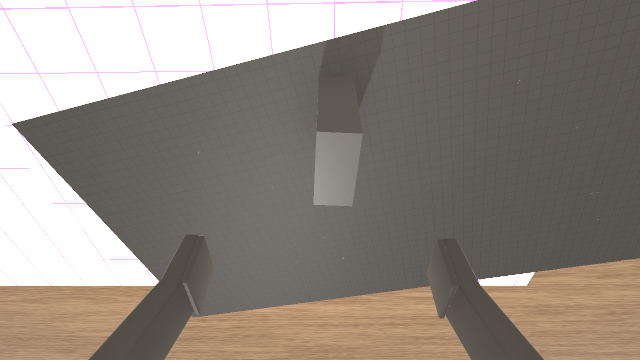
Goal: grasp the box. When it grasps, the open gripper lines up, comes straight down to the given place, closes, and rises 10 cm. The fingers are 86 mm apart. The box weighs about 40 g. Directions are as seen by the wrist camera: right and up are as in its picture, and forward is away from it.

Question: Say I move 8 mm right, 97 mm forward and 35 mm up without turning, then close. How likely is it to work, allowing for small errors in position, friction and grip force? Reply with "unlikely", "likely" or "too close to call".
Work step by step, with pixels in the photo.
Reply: Open fingertips: (268, 170) and (396, 172)
Their height above the table: 90 mm
Way in: clear.
Between the pads: nothing. They close 2 mm short of it.
Answer: unlikely

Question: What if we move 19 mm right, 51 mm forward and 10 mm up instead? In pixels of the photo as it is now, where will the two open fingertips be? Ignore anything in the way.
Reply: (276, 212) and (436, 215)

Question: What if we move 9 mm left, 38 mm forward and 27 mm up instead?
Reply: (216, 183) and (389, 185)

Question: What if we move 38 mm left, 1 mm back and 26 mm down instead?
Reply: (110, 321) and (333, 324)

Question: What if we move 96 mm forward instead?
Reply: (255, 222) and (384, 224)

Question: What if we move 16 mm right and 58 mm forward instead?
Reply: (271, 230) and (426, 232)

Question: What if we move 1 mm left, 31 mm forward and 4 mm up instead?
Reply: (227, 230) and (407, 232)

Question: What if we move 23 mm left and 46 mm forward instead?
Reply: (194, 233) and (359, 236)

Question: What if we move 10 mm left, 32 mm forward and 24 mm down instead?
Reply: (210, 288) and (389, 291)
